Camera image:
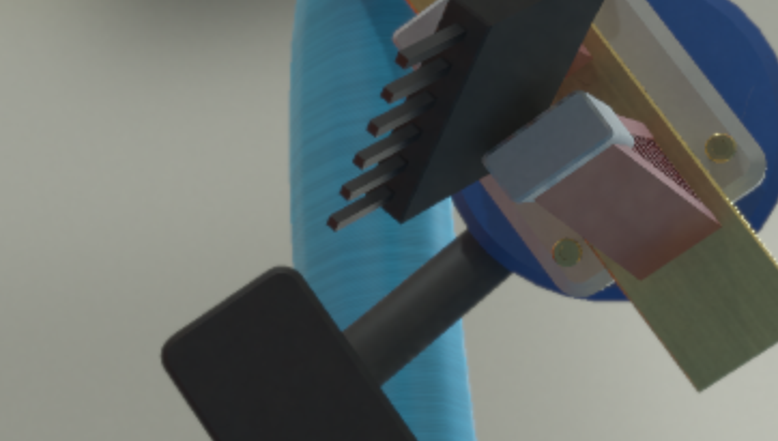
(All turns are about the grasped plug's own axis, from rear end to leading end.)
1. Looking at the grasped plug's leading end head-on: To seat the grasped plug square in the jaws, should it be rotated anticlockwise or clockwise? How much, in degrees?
19 degrees clockwise
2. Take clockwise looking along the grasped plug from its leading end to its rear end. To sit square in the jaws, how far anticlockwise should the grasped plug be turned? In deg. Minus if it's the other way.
-19
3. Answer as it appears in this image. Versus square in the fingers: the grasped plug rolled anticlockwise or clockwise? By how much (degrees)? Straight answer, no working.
19 degrees anticlockwise
